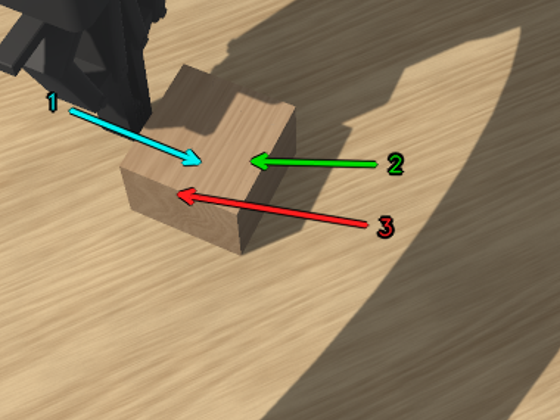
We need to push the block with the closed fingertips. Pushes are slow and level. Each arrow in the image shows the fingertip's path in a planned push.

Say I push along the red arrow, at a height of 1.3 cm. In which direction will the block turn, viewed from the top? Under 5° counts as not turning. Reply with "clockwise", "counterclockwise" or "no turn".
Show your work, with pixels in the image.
The push goes from (365, 224) to (180, 194).
In the image, it goes mostly left.
The center of mass is at (212, 159). Projected to the push's height, it's at (212, 164).
The push's line passes below the center of mass.
Pushing left, below the center of mass, turns it clockwise.
Answer: clockwise
